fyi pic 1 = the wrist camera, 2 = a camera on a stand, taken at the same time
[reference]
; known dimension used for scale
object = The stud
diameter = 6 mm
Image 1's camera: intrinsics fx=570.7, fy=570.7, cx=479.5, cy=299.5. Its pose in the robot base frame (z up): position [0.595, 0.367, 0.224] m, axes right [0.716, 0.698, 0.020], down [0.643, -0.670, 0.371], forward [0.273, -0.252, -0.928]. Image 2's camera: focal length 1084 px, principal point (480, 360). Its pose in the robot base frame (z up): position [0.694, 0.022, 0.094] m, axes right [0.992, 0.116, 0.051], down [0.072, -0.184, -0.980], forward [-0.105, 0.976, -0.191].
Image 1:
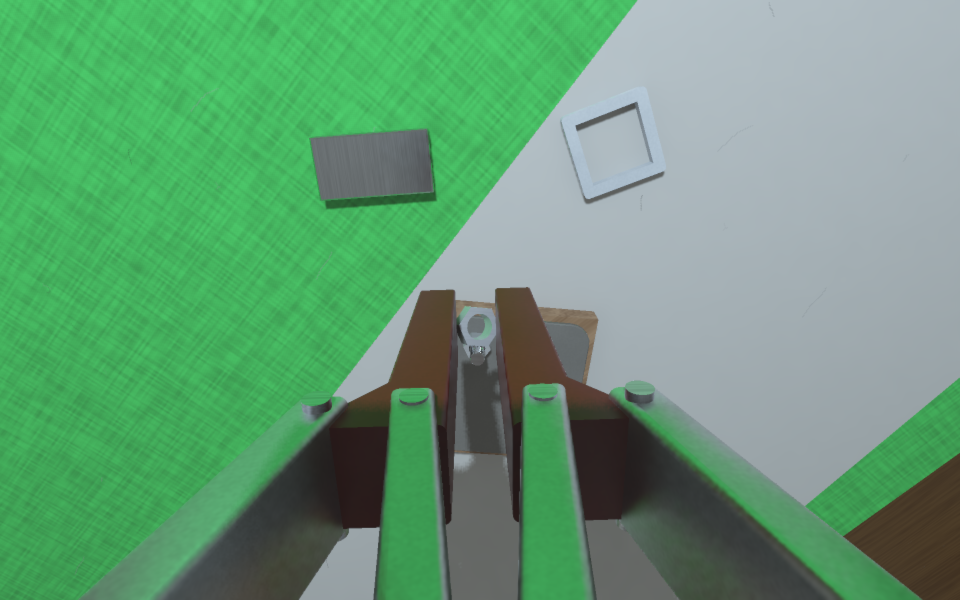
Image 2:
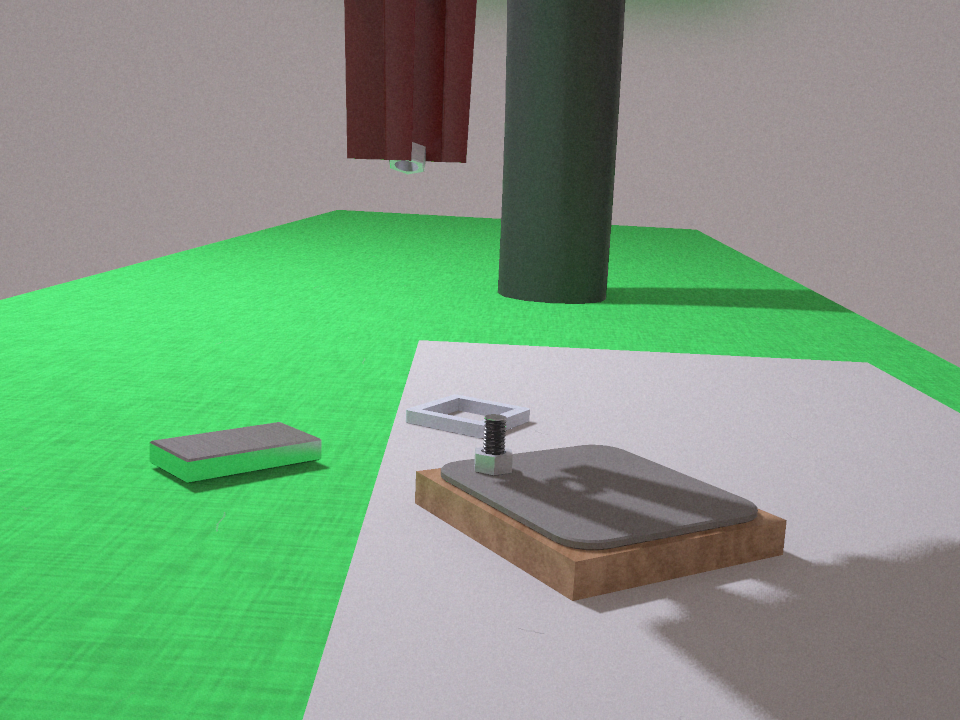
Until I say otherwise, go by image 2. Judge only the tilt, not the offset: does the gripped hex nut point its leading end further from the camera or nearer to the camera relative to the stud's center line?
Nearer
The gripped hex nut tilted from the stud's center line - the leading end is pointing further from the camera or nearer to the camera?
Nearer
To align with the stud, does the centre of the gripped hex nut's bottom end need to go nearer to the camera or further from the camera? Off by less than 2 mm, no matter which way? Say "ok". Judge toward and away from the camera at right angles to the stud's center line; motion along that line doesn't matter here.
Nearer
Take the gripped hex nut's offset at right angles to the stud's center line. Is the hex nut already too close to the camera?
No
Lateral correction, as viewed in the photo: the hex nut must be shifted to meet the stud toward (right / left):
Right
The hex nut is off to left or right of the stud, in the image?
Left
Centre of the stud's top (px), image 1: (477, 359)
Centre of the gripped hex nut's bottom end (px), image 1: (473, 325)
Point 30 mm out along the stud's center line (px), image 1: (478, 400)
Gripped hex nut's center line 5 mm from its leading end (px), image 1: (479, 326)
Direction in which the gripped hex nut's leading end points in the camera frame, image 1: [-0.34, -0.03, 0.94]
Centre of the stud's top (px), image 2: (495, 416)
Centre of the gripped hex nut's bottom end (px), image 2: (406, 166)
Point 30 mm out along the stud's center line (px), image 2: (502, 302)
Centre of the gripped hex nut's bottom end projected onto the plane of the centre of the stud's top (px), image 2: (398, 384)
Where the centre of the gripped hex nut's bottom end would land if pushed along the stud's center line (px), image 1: (471, 254)
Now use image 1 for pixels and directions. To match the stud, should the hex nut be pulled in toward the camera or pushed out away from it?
Pushed out
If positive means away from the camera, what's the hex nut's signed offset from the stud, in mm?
-43 mm
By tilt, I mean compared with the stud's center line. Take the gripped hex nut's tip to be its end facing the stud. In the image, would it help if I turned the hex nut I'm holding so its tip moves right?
Yes
